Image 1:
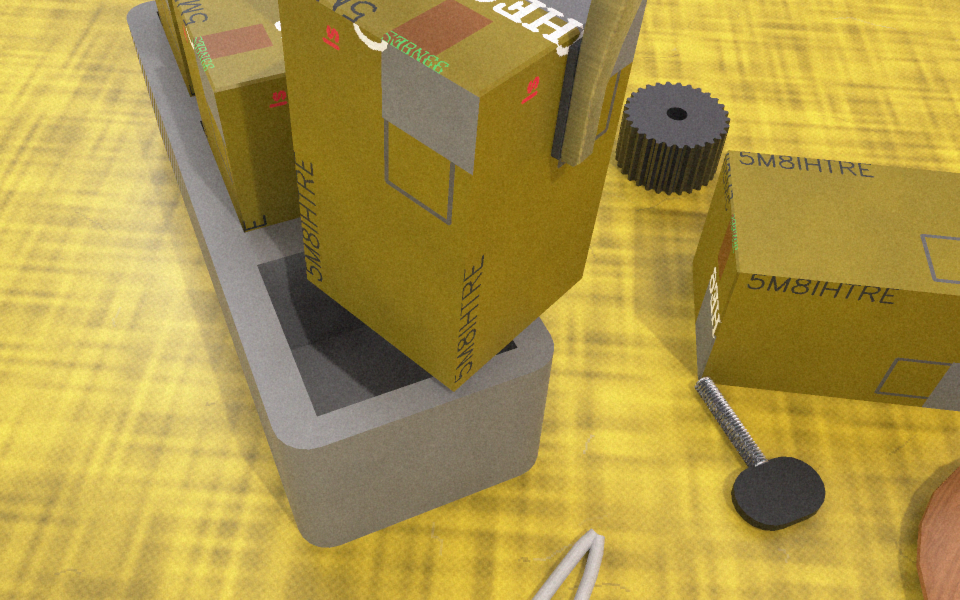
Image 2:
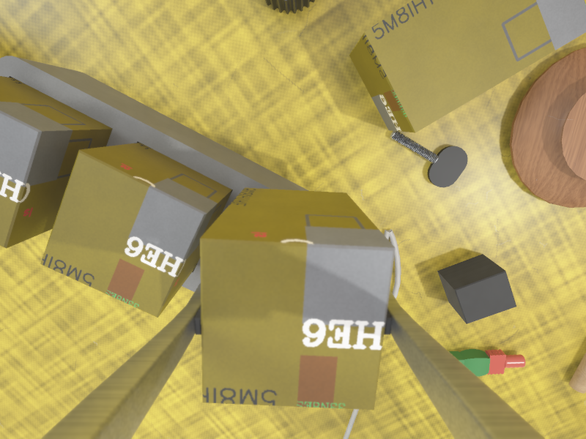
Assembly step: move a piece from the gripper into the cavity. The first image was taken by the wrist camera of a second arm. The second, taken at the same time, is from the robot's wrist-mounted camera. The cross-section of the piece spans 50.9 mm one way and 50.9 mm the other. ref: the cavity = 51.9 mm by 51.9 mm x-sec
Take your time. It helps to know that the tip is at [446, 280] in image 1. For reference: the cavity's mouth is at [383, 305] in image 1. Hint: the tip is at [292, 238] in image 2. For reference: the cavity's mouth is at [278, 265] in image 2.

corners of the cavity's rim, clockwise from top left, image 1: [256, 265], [437, 213], [517, 347], [316, 416]
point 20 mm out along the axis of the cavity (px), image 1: [379, 251]
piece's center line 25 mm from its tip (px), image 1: [451, 211]
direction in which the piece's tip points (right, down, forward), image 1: [-0.07, 0.65, 0.76]
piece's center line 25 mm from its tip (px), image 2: [292, 254]
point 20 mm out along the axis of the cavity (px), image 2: [275, 281]
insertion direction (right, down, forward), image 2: [0.03, -0.27, 0.96]
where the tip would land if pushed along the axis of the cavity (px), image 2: [293, 237]
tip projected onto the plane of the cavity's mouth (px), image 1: [446, 284]

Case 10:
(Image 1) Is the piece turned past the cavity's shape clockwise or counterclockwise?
counterclockwise

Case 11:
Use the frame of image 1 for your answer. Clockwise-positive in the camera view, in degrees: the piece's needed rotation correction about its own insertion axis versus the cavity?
25°

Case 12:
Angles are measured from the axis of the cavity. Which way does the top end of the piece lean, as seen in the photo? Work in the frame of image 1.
Right

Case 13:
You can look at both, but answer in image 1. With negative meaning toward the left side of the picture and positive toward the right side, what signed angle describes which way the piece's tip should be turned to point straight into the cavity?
+2°

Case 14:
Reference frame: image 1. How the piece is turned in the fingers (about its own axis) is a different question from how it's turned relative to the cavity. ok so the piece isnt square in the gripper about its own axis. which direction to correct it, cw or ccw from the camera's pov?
ccw

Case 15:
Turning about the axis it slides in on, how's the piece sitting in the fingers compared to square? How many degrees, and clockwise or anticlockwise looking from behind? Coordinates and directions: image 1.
3 degrees clockwise

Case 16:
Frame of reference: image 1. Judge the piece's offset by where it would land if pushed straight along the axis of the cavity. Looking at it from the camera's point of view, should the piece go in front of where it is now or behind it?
front

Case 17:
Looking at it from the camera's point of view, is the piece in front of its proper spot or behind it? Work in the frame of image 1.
behind

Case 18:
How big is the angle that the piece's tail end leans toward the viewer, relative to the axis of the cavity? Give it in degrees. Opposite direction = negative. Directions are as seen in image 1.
0

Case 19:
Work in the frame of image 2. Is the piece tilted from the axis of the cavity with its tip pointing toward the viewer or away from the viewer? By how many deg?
2 deg away

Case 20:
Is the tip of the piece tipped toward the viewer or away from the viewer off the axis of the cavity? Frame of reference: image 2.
away

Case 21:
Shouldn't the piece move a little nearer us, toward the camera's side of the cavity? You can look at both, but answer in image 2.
No
